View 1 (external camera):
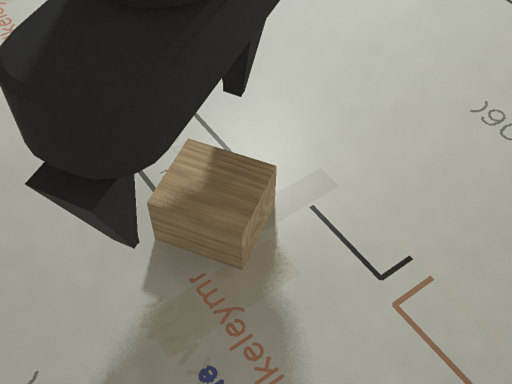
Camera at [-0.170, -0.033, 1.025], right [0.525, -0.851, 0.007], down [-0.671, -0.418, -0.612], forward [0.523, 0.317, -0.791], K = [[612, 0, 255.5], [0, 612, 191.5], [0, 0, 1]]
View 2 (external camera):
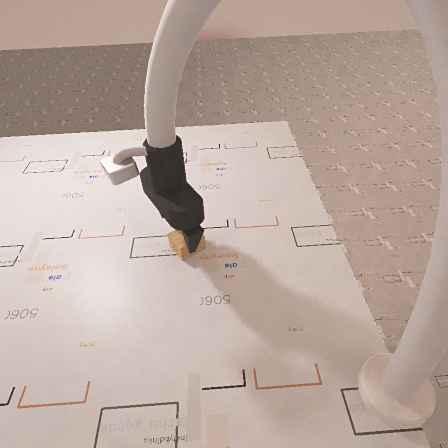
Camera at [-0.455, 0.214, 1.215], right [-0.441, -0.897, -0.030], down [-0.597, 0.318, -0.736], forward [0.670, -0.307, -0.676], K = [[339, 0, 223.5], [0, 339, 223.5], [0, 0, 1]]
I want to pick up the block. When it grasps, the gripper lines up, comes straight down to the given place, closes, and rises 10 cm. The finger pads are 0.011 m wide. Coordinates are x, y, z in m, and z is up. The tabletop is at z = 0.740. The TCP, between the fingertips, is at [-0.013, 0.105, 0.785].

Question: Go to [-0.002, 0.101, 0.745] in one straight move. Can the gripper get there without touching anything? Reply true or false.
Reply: true
